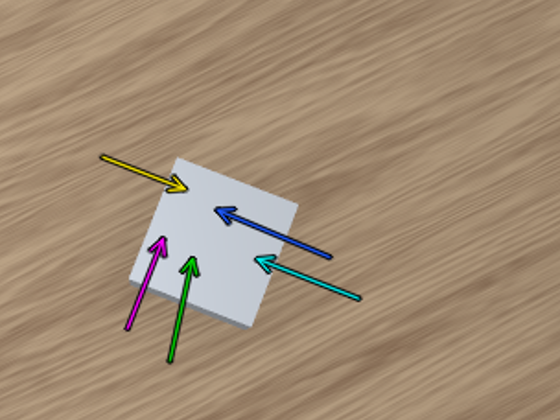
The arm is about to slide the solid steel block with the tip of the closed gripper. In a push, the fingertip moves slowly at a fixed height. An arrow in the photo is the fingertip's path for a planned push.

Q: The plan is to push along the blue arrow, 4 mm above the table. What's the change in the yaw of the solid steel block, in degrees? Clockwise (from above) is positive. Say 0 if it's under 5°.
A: -38
